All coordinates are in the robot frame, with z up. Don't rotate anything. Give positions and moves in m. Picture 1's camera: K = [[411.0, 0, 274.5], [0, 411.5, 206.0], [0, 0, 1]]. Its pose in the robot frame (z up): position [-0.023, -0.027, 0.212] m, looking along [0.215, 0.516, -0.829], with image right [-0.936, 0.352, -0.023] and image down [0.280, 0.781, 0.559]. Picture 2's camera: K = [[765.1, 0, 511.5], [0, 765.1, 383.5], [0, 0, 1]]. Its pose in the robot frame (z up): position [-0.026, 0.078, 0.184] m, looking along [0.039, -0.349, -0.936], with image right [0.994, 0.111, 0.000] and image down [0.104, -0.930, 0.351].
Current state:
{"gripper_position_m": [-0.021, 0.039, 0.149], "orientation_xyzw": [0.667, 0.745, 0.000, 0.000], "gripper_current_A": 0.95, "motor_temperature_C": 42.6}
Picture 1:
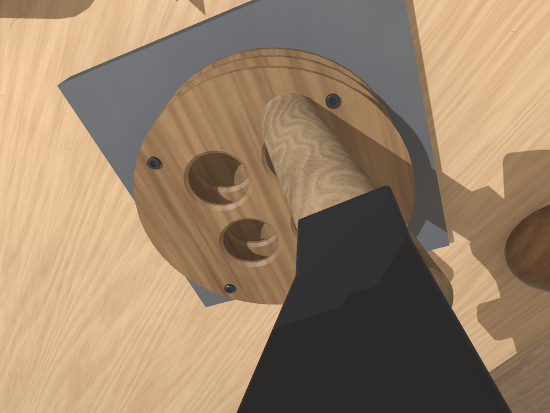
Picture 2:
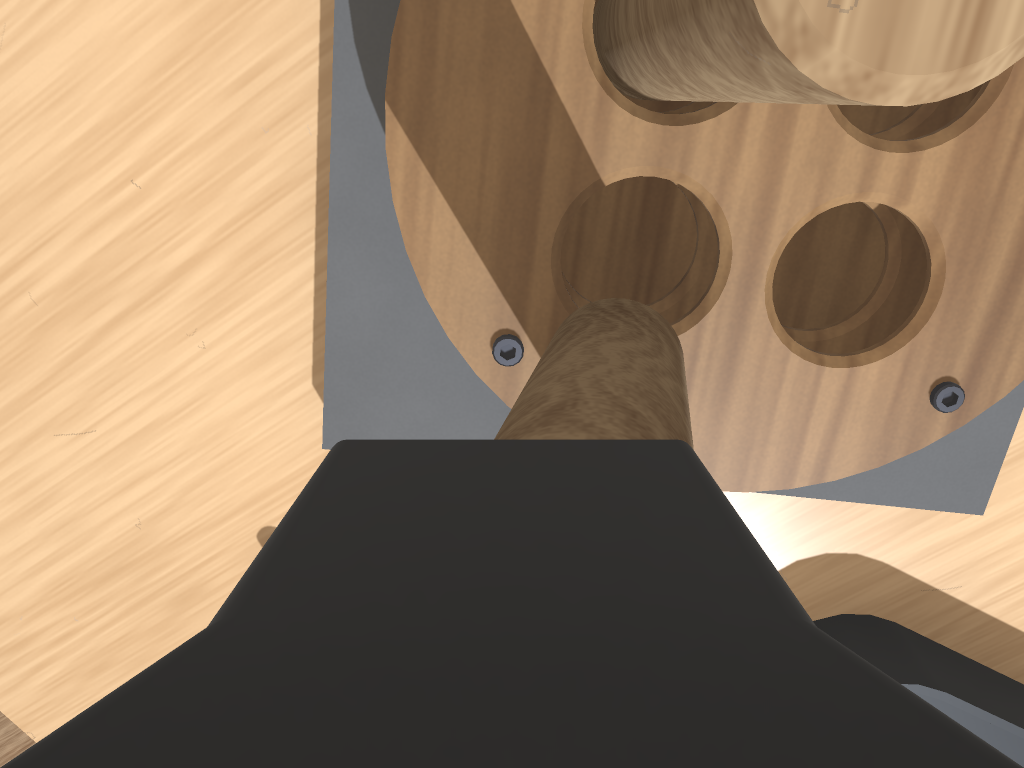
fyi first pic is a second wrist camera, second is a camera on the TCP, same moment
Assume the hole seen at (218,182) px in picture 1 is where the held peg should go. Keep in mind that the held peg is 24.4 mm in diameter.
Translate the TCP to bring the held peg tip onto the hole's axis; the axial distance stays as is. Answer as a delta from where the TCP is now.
[0.041, 0.019, 0.000]

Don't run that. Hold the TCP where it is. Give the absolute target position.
[-0.021, 0.039, 0.149]
